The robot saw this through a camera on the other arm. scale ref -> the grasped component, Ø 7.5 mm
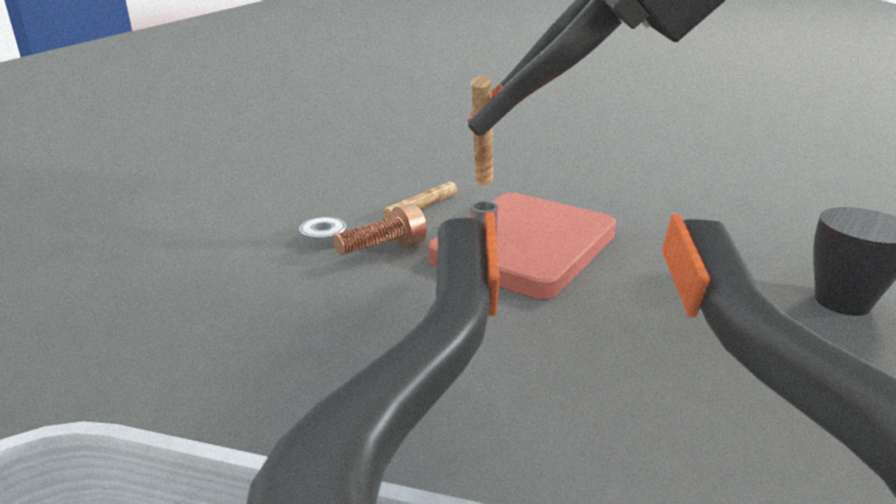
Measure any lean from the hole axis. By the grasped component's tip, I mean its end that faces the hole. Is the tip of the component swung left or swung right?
It's swung right.
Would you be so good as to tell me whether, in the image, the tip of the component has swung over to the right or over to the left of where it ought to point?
It has swung 3° over to the right.
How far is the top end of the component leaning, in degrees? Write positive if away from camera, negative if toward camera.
-21°
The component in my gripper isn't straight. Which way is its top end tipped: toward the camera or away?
Toward the camera.
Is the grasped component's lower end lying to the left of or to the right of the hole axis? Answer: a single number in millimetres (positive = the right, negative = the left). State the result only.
-0.4
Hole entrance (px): (484, 206)
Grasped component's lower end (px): (484, 179)
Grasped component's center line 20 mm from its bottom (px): (483, 142)
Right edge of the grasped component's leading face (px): (493, 179)
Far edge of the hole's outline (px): (484, 202)
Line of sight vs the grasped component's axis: 48 degrees
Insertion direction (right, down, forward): [-0.01, 0.89, 0.46]
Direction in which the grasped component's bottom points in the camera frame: [0.06, 0.66, 0.74]
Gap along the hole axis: 12.2 mm
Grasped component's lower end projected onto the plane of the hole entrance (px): (483, 206)
